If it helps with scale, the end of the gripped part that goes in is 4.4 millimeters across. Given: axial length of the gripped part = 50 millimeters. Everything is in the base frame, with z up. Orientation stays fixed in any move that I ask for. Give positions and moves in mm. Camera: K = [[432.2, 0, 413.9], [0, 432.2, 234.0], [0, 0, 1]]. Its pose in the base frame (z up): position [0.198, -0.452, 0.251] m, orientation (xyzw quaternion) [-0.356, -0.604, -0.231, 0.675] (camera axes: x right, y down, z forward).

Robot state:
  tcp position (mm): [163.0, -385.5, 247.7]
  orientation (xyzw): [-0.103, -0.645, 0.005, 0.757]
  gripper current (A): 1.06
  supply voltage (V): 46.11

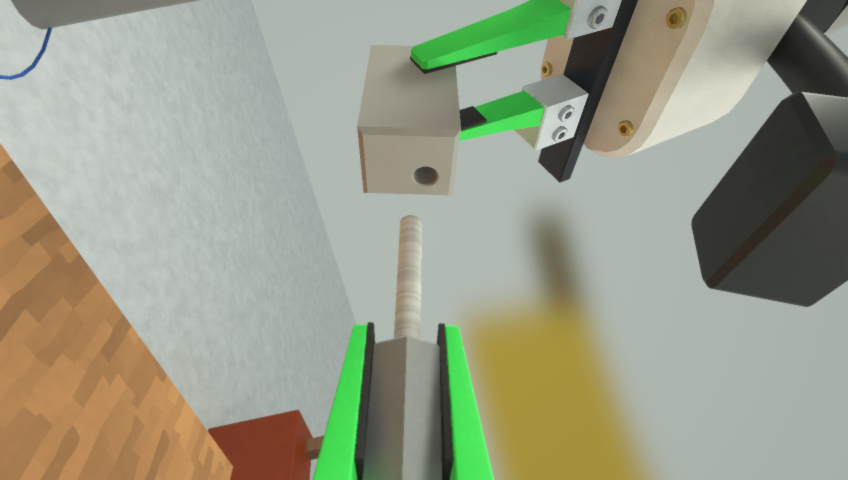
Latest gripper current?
1.06 A
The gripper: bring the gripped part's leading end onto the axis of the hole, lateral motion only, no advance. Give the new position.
[163.5, -383.1, 250.4]
